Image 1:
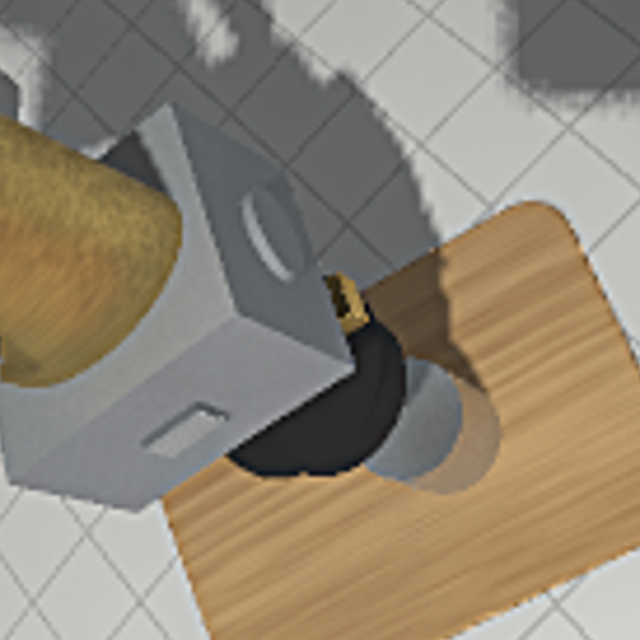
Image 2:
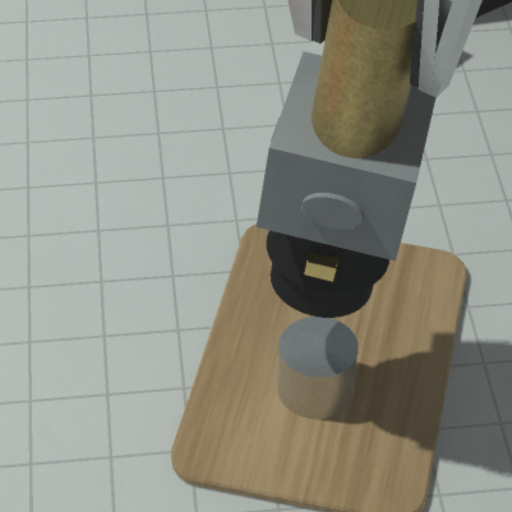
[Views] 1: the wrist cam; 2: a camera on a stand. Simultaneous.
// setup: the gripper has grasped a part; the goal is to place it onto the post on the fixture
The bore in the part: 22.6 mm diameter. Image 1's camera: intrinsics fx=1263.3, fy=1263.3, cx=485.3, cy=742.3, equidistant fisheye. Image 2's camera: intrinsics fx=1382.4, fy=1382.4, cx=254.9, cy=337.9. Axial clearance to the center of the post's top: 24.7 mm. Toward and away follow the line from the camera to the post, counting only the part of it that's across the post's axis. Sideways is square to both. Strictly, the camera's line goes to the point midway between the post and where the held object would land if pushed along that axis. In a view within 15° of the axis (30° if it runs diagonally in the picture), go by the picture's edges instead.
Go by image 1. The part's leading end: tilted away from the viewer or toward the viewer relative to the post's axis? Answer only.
Toward
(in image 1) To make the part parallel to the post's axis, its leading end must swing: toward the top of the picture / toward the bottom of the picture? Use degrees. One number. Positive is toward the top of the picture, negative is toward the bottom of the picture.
0
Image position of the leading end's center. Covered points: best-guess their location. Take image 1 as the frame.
(333, 393)
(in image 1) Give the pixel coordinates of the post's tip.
(404, 418)
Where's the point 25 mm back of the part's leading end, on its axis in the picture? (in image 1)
(229, 349)
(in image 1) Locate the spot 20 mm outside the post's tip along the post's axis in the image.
(349, 395)
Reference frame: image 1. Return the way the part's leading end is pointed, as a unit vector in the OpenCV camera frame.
[0.46, 0.01, 0.89]
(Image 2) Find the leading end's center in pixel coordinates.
(321, 281)
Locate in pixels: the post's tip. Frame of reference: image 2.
(318, 346)
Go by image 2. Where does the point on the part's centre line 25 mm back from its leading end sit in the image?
(337, 206)
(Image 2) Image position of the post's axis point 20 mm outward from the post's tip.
(322, 295)
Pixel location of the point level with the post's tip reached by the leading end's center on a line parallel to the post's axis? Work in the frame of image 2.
(317, 344)
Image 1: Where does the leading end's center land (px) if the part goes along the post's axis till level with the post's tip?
(403, 422)
